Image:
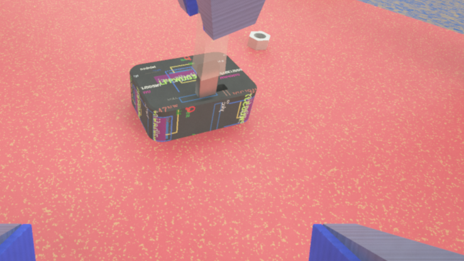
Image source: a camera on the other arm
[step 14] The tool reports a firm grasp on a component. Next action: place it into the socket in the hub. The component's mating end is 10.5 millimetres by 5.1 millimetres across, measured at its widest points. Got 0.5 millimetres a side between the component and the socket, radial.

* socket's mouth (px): [217, 88]
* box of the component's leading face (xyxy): [195, 87, 215, 98]
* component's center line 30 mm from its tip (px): [210, 46]
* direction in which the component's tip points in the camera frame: [0.00, 0.53, 0.85]
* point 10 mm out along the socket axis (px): [219, 72]
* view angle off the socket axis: 56.8°
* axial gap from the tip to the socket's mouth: 1.9 mm
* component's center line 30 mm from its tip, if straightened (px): [213, 40]
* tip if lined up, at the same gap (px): [217, 85]
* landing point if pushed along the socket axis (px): [205, 96]

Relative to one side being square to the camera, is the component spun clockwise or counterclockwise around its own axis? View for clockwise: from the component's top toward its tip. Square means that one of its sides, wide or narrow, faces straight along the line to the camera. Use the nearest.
counterclockwise

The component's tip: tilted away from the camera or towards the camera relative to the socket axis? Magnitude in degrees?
away, 10.4°

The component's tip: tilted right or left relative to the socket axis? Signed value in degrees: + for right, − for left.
+0.9

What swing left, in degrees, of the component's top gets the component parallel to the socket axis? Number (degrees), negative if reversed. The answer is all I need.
-0.9

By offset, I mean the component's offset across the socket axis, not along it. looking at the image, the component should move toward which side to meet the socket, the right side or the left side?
the right side

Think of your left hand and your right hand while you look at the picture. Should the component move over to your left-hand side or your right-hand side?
It should move over to the right-hand side.

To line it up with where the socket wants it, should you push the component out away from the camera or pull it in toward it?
Push out

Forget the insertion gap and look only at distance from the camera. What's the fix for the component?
Move it away from the camera.
